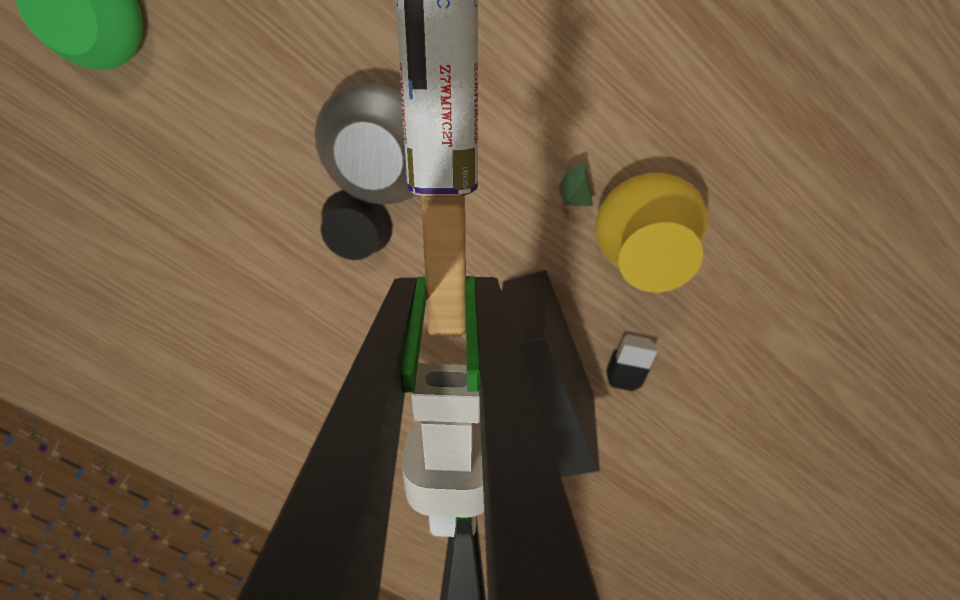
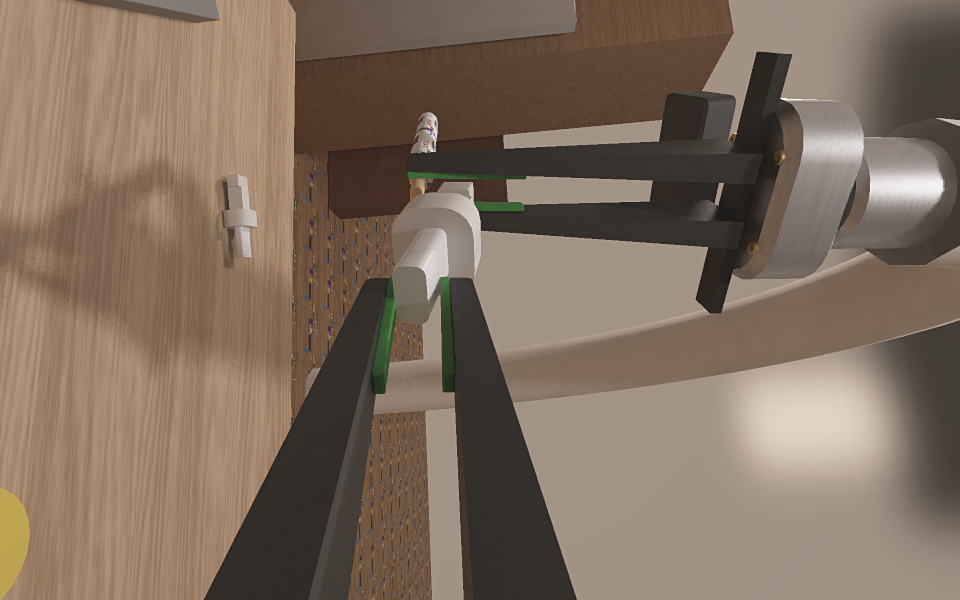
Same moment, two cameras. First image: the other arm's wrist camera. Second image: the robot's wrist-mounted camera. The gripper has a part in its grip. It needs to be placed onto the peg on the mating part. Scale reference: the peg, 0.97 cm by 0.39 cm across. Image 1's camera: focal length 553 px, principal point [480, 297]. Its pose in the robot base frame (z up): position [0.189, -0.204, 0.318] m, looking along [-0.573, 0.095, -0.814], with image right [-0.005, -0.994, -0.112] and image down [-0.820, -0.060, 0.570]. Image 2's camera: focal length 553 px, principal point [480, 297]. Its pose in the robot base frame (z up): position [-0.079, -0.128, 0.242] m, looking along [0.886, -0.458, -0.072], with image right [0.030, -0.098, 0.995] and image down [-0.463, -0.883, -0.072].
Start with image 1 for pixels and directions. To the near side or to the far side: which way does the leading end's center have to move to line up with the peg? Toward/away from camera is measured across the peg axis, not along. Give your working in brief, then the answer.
Image 1: leading end at [447, 379], peg at [447, 334]
Image 2: leading end at [458, 205], peg at [415, 200]
Let g be the gap along the axis, d the offset away from image 1's camera, and s the offset to the right in image 1
s ≈ -0.4 mm
In image 1 it looks 10.5 mm out along the axis: 0.83 g - 0.56 d = 10.5
In image 2 it looks 14.2 mm across the axis (right is positive): -0.99 d + 0.13 s = 14.2
Solving: g = 2.9 mm, d = -14.4 mm
Answer: far side
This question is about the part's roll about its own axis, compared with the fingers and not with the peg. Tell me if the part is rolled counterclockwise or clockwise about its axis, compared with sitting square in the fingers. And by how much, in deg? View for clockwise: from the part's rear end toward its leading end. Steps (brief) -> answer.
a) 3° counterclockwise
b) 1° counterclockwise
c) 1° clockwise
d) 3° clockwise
Across its leading end, its midline runs from [413, 377] to [481, 380]
Square in the fingers, that would run from [413, 379] to [481, 379]
So it's rolled about 3° counterclockwise
Answer: a
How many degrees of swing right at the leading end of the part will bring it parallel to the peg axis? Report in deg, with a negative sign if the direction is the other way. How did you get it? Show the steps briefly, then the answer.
Leading end at [447, 379]
50 mm back along its center line: [451, 493]
If it were straight, that would be at [451, 520]
The difference has a component of 0.8 px right
At about 3.5 px/mm, that's 0.8 / 3.5 = 0.2 mm
Its rear end leans asin(0.2 / 50) = 0° that way
Answer: 0
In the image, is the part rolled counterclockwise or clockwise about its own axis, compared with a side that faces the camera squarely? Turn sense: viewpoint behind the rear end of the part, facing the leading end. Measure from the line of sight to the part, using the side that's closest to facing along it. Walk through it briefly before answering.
Across its leading end, its midline runs from [413, 377] to [481, 380]
Square to the camera, that would run from [413, 381] to [481, 377]
So it's rolled about 7° counterclockwise
Answer: counterclockwise
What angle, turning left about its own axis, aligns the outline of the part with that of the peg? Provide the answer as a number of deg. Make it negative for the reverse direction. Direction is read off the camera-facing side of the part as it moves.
-3
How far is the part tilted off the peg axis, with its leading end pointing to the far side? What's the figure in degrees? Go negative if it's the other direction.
-10
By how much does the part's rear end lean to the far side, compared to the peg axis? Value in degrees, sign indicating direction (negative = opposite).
10
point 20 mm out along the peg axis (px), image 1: [449, 395]
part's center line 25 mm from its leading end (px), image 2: [445, 230]
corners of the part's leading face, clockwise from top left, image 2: [442, 181], [473, 181], [474, 228], [445, 227]
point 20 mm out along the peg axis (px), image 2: [412, 220]
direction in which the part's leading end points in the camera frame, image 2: [0.12, -0.44, 0.89]
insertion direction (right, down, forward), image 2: [-0.05, -0.46, 0.89]
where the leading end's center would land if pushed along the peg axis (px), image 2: [458, 202]
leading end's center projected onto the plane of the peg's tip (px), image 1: [446, 369]
